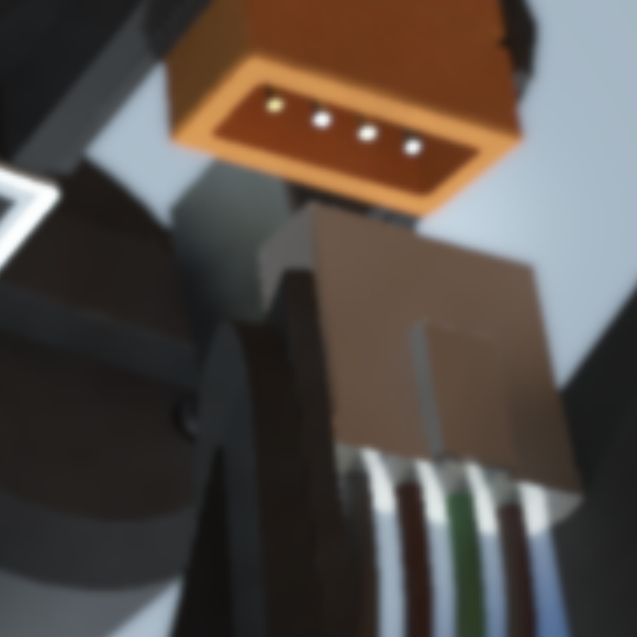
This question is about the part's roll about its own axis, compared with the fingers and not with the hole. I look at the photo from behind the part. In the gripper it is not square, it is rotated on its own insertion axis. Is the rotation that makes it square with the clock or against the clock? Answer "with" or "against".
against

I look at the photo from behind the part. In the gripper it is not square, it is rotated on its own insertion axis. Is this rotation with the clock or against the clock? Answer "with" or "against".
with

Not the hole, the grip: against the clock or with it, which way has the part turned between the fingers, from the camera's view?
with

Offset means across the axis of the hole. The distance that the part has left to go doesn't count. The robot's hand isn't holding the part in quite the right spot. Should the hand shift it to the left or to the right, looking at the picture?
It should shift it to the left.
